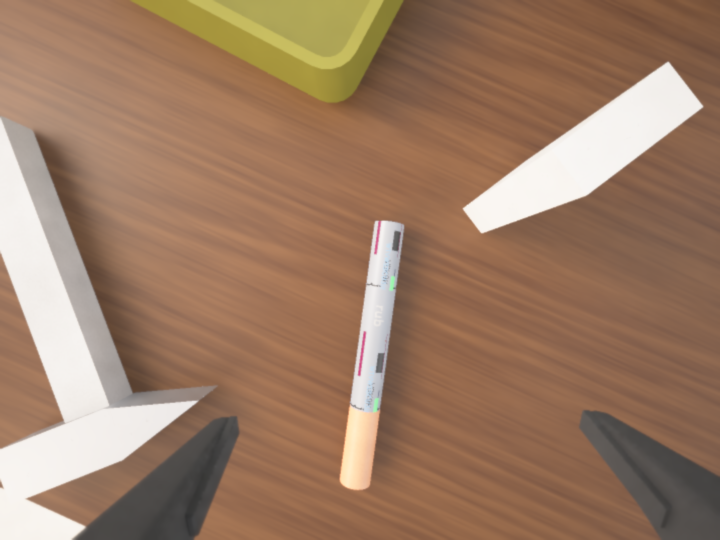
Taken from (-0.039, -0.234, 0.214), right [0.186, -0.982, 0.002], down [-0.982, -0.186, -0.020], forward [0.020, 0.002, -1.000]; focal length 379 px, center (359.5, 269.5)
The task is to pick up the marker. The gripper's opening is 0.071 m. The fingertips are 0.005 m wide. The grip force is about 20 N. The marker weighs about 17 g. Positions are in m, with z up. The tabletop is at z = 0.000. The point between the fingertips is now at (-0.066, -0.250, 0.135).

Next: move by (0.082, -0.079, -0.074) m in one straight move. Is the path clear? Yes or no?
No

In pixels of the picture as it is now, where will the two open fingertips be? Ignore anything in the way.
(525, 190) and (698, 188)

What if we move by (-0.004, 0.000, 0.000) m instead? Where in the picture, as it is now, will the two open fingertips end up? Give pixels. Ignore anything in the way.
(235, 443) and (576, 437)

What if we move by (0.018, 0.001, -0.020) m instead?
(271, 325) and (541, 320)

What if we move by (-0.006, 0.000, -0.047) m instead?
(280, 387) and (494, 384)
